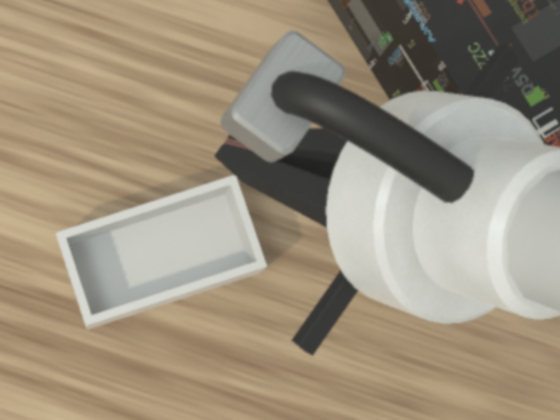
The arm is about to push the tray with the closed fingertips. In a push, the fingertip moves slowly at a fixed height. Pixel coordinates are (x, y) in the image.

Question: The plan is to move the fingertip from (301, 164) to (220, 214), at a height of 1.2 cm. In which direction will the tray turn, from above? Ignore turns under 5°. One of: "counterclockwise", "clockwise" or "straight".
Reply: straight
